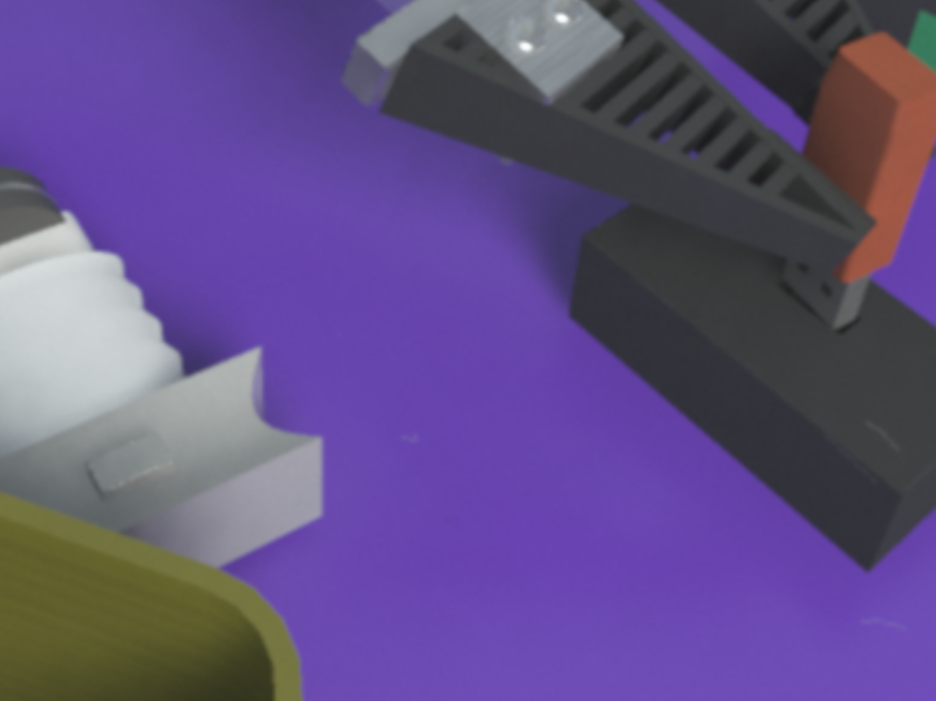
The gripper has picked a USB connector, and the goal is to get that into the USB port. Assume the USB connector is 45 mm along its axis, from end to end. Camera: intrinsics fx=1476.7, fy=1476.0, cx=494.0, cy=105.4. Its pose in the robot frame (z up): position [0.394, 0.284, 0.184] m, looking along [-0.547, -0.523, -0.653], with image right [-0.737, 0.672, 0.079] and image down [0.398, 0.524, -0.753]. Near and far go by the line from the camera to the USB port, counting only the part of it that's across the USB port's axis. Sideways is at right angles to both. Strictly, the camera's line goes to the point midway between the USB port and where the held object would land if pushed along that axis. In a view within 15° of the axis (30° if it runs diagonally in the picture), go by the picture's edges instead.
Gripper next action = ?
Roll the USB connector 11° counterclockwise, as seen from its top. Then guide it straight in.
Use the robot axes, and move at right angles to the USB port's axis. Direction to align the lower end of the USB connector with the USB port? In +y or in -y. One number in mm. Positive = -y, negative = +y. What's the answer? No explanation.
0
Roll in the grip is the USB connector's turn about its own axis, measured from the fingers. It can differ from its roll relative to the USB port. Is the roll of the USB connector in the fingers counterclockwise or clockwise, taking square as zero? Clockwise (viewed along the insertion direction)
Clockwise
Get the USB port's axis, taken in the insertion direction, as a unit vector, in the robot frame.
[0.00, 0.00, -1.00]
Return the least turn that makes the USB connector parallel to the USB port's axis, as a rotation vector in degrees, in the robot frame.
[0, 0, 0]
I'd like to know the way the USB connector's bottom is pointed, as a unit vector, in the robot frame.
[-0.01, 0.00, -1.00]
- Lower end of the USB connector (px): (817, 298)
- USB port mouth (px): (818, 301)
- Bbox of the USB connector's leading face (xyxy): [780, 267, 855, 330]
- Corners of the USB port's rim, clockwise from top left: (775, 285), (796, 269), (861, 318), (841, 335)
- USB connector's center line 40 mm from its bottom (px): (882, 98)
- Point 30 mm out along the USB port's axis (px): (866, 156)
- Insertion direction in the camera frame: [-0.08, 0.75, 0.65]
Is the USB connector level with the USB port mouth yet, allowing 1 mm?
Yes
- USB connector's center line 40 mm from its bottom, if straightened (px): (884, 98)
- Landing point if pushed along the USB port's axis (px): (817, 300)
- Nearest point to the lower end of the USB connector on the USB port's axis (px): (818, 299)
